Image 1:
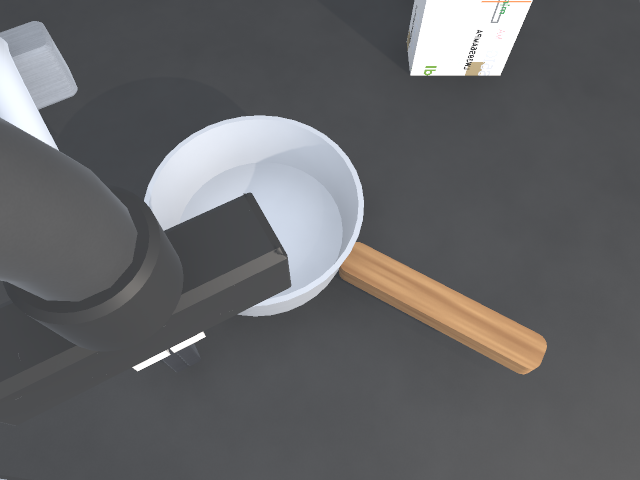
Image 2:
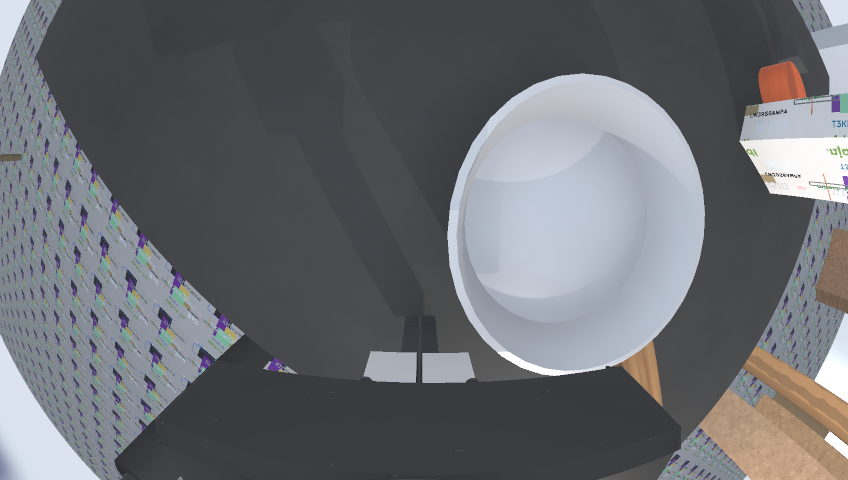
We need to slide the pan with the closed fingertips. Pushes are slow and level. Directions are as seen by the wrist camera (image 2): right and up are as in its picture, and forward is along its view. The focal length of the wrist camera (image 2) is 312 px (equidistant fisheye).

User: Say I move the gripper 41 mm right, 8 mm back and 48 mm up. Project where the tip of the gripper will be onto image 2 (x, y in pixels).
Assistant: (498, 238)

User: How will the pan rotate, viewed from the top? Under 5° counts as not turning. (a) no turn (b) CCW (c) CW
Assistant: c
